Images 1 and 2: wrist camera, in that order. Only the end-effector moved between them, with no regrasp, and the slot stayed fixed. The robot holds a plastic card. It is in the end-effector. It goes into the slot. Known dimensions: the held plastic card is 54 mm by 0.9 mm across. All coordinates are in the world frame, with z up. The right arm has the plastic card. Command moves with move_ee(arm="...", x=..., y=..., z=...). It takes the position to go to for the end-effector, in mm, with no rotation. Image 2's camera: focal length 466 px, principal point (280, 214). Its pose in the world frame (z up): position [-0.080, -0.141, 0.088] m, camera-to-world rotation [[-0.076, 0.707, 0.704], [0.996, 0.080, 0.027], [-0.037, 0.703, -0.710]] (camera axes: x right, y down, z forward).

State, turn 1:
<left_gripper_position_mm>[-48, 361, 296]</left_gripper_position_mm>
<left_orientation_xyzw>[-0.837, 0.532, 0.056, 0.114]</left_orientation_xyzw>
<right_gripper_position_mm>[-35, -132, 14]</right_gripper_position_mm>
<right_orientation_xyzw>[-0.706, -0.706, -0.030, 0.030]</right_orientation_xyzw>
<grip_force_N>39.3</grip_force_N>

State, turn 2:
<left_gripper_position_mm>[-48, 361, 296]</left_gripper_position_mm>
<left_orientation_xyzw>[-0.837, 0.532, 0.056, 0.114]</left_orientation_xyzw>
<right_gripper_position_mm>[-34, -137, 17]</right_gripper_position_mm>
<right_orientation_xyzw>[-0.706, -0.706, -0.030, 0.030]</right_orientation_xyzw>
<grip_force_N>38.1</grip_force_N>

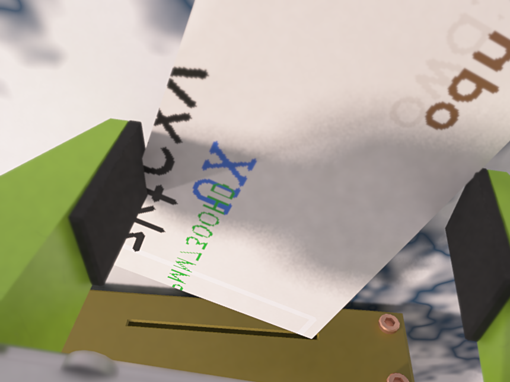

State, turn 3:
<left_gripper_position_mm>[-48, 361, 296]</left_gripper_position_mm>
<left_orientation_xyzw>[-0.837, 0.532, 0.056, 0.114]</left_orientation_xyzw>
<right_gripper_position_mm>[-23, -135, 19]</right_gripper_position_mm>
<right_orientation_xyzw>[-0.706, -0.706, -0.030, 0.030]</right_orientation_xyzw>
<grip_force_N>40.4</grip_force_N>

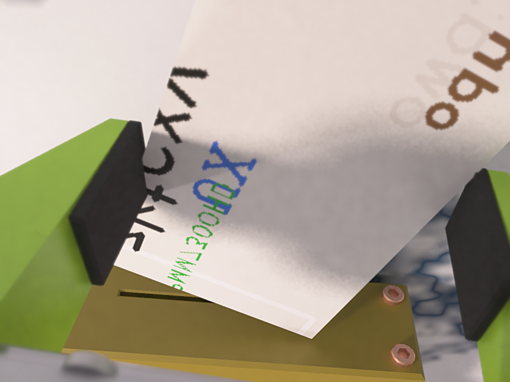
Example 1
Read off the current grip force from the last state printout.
40.4 N
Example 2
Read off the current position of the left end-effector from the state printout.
[-48, 361, 296]
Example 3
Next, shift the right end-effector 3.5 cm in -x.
move_ee(arm="right", x=-58, y=-135, z=19)
